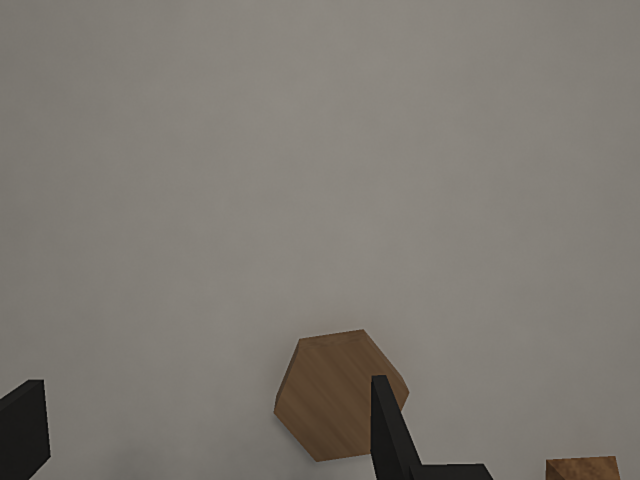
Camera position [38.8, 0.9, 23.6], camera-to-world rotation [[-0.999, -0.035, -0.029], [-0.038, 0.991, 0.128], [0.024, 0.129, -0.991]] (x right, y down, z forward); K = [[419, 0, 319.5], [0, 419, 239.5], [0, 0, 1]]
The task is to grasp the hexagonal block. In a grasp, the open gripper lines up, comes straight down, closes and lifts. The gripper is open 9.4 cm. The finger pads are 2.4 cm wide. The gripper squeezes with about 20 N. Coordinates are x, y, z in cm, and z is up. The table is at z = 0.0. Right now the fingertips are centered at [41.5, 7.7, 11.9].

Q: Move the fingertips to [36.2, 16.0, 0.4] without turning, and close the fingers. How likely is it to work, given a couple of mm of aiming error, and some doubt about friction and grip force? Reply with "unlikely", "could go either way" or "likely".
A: could go either way

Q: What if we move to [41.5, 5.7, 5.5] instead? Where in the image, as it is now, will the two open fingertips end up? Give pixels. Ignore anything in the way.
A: [137, 294] and [352, 292]

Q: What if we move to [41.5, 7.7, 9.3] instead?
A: [94, 376] and [359, 373]

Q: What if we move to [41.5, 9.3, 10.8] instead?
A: [71, 445] and [363, 440]
